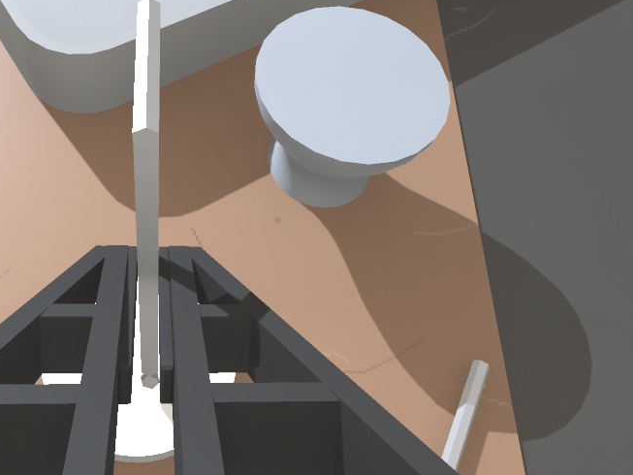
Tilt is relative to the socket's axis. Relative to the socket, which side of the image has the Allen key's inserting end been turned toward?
Right
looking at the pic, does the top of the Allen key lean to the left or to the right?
left
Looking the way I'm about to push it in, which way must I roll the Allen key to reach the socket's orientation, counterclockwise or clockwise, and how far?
Counterclockwise, 14°.
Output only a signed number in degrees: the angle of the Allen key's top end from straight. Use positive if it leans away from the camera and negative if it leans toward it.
9
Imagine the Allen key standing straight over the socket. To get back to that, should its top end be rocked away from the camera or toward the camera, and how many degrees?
Toward the camera, 9 degrees.
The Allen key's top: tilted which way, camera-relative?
Away from the camera.
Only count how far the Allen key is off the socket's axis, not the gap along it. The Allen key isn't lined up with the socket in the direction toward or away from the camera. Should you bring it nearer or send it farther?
Nearer
